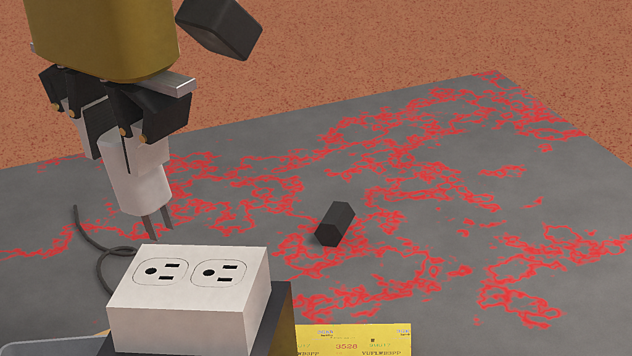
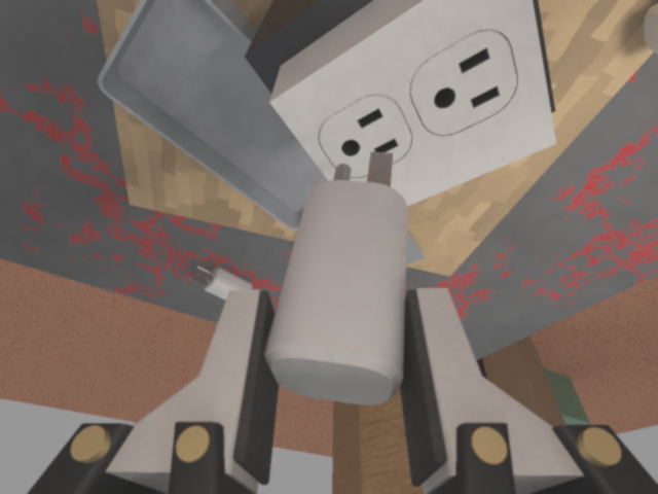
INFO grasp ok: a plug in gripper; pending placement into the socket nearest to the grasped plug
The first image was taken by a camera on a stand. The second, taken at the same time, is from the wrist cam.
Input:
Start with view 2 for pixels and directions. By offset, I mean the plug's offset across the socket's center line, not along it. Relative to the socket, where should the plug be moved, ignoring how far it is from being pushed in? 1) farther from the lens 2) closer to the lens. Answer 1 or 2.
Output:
1
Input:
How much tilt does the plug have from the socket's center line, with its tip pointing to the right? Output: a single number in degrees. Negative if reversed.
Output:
8
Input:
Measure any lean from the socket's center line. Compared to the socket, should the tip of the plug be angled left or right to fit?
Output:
Left.
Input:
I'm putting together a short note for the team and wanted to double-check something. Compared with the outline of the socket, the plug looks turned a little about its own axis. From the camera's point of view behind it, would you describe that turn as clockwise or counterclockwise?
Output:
Clockwise
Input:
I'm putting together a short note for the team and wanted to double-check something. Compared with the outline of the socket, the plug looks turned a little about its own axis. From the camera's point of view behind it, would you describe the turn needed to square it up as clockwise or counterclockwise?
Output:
Counterclockwise
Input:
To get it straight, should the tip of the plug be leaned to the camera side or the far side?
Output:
Lean it 4° to the far side.
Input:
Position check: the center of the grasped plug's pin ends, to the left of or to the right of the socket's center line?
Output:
Left
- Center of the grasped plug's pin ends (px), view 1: (157, 232)
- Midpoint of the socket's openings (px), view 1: (160, 271)
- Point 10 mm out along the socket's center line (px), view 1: (158, 256)
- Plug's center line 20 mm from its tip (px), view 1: (146, 202)
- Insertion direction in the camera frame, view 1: [0.07, 0.88, 0.47]
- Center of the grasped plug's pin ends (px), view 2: (362, 170)
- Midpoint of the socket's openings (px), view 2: (365, 140)
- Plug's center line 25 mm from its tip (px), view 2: (353, 232)
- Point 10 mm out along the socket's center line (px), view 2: (366, 156)
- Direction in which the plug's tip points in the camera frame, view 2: [0.16, -0.79, 0.60]
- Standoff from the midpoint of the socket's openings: 23.5 mm
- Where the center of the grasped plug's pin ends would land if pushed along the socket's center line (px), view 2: (360, 130)
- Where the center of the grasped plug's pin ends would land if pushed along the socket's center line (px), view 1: (163, 267)
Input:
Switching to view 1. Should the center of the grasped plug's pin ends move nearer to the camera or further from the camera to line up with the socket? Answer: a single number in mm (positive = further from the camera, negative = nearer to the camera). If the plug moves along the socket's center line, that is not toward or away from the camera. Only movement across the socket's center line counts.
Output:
-3.8
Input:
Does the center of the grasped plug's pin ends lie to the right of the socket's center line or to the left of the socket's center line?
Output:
Right
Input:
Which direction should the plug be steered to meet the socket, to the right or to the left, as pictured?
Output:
It should be steered to the left.
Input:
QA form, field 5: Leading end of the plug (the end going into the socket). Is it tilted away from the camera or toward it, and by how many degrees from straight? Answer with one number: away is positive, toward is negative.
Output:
-3°
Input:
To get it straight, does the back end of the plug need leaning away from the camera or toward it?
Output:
Toward the camera
